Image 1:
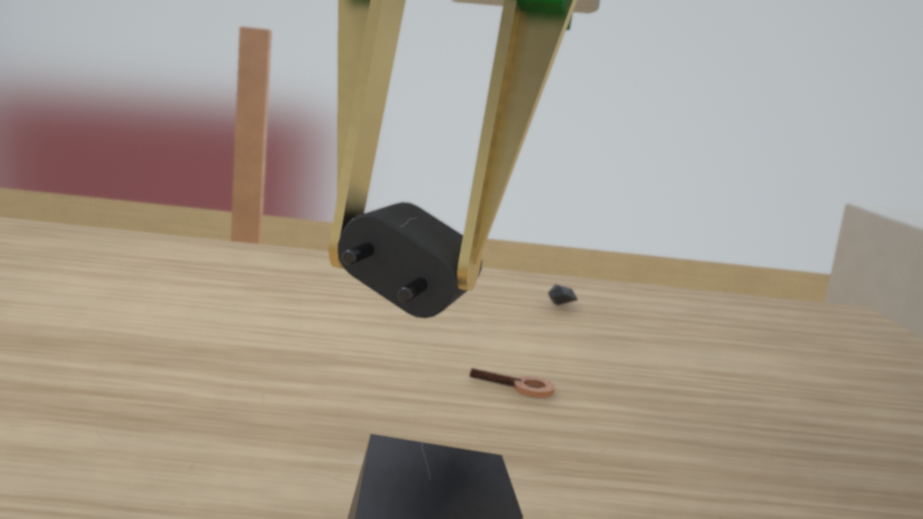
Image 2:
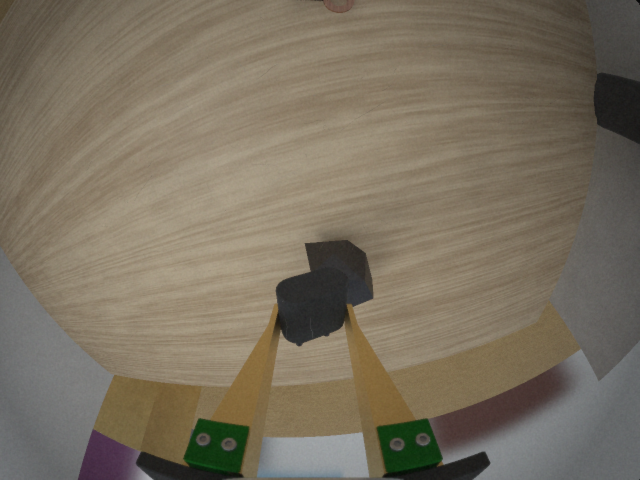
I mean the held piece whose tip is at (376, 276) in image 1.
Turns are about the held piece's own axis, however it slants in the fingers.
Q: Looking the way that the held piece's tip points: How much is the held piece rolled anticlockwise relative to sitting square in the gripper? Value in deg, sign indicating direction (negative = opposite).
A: 24
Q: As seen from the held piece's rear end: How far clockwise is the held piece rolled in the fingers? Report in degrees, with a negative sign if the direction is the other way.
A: -24
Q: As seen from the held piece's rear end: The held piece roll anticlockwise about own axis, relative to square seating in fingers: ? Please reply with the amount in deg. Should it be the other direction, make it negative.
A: 24
